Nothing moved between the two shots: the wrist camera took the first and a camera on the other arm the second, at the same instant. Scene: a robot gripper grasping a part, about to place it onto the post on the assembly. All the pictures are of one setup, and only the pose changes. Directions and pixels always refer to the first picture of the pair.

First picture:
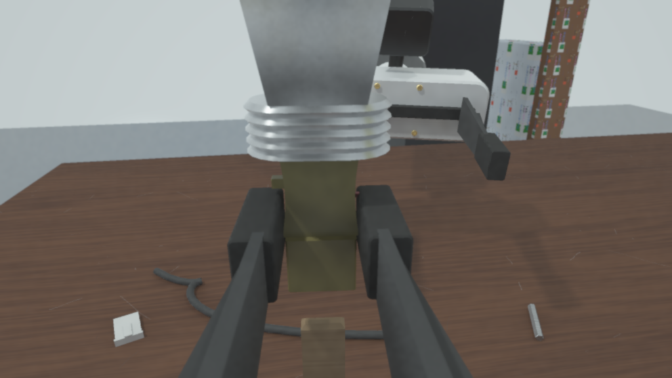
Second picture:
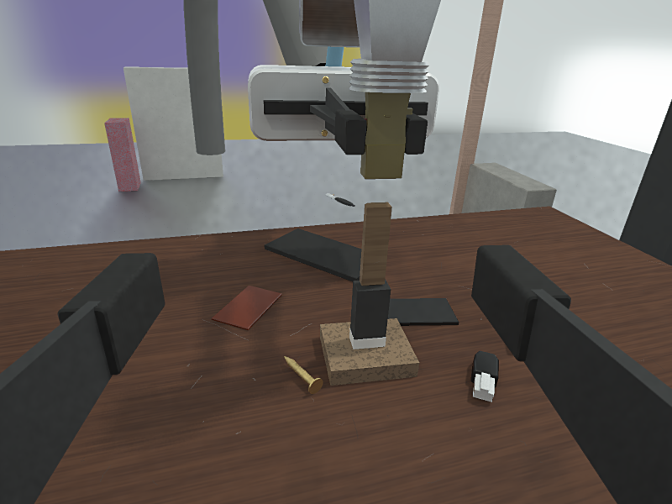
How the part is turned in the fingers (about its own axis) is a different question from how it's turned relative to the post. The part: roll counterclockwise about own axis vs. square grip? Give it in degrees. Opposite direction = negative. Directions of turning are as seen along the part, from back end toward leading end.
0.0
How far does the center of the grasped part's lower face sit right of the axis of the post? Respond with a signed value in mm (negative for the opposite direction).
0
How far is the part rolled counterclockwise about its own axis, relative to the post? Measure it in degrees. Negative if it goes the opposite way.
0.0
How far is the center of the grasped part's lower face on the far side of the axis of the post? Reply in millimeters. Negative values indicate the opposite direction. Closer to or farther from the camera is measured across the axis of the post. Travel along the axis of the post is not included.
0
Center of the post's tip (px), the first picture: (322, 320)

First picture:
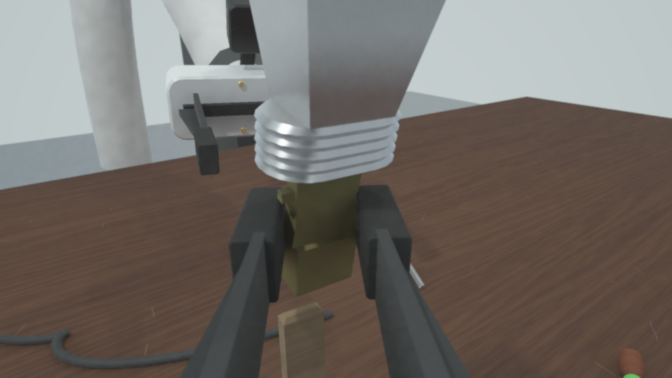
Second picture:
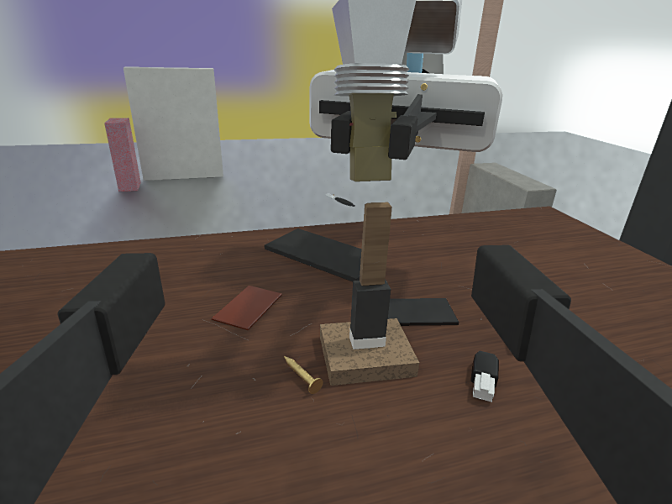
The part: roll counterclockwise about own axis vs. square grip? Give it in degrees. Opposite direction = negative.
28.7
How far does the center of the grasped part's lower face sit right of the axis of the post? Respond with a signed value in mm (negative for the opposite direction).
6
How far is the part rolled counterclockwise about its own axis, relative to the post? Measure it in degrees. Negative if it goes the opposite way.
3.2
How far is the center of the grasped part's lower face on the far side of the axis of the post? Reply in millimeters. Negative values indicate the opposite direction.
0
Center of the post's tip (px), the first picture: (300, 309)

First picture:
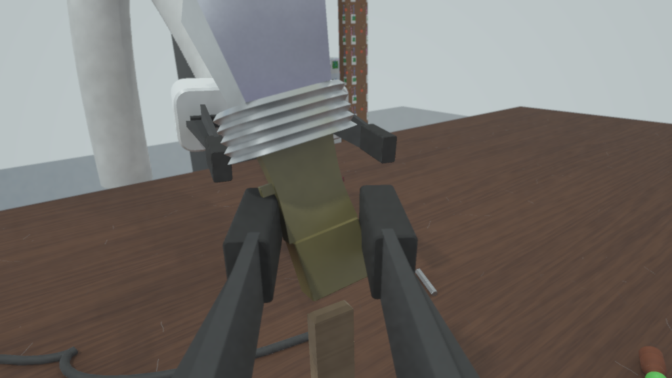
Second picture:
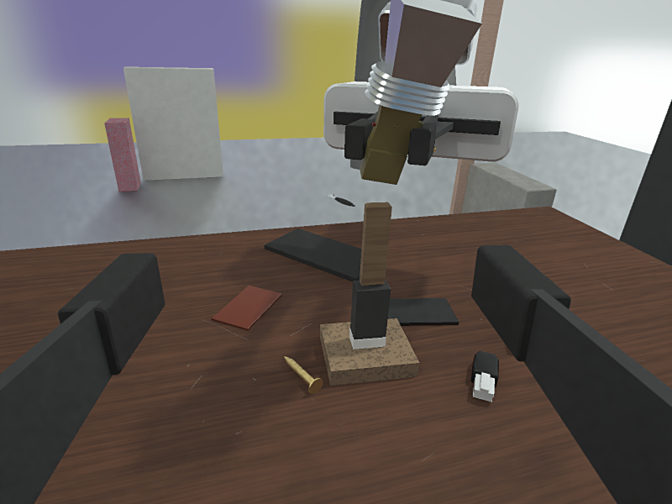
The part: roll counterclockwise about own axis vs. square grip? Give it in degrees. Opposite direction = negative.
20.7
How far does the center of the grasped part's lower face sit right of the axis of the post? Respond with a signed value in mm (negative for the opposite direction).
3
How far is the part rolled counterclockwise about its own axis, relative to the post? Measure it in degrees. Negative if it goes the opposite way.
-4.8
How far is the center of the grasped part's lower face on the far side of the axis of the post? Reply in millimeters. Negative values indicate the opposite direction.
-6
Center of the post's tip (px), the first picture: (330, 307)
